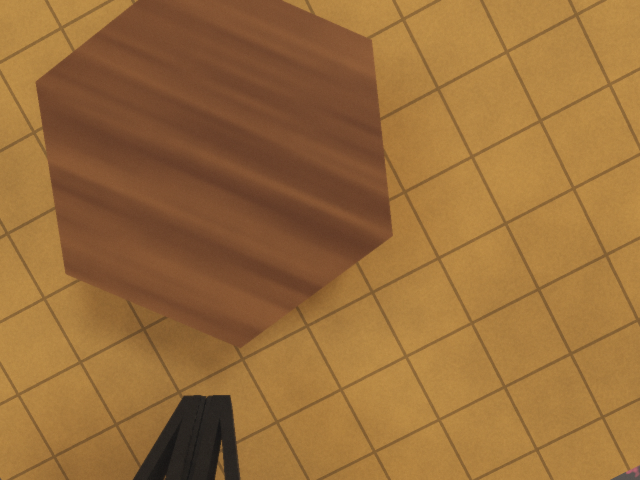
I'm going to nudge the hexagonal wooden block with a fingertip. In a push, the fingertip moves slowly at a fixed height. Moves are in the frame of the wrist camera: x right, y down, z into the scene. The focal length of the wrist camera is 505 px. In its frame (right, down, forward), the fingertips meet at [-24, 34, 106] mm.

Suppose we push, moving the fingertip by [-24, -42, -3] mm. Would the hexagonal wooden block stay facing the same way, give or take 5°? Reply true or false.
false
